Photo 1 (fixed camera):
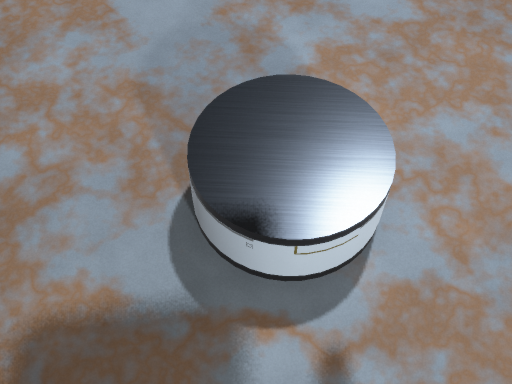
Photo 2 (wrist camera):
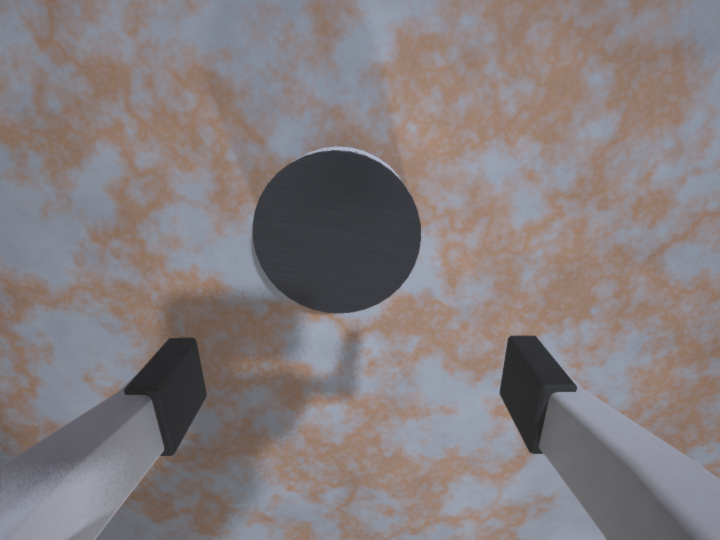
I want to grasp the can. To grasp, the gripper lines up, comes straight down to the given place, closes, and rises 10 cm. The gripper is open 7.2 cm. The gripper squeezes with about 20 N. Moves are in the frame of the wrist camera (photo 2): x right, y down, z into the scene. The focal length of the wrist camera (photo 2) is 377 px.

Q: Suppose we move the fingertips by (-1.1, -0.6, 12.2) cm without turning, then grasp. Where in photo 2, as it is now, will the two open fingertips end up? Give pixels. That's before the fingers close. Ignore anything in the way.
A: (273, 300) and (400, 300)

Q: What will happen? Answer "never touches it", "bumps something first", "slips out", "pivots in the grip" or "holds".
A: slips out

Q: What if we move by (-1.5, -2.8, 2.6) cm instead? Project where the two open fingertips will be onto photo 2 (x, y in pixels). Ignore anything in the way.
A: (188, 254) and (420, 252)

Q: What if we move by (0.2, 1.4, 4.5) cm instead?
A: (260, 375) and (461, 373)

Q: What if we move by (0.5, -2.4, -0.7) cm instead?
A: (212, 267) and (538, 264)
